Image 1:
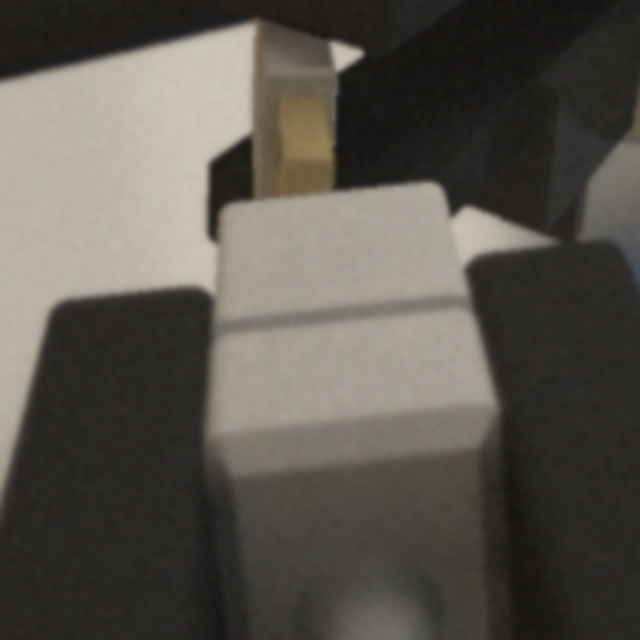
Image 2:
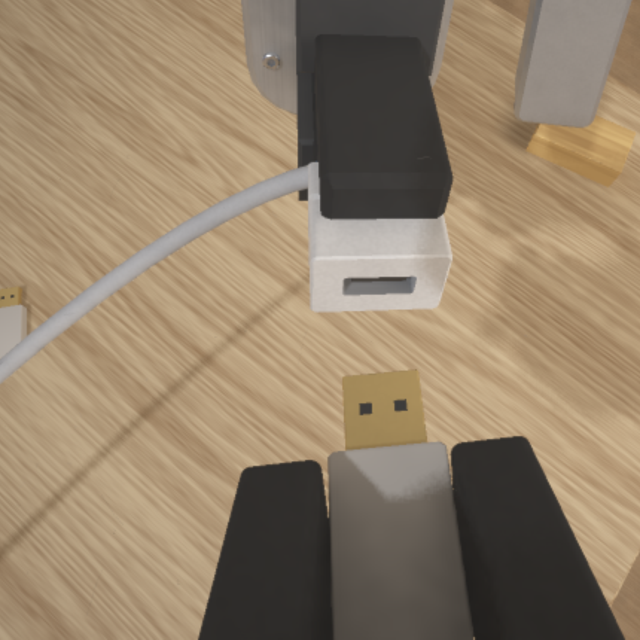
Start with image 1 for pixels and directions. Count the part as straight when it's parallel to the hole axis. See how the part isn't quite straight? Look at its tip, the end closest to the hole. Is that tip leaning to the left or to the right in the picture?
Right
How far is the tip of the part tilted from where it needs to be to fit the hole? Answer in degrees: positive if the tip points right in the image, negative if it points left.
+2°
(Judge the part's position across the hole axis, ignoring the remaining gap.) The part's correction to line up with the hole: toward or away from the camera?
Toward
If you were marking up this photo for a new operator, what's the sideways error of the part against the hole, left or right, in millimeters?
Left, 2.4 mm
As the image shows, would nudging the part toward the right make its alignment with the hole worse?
No
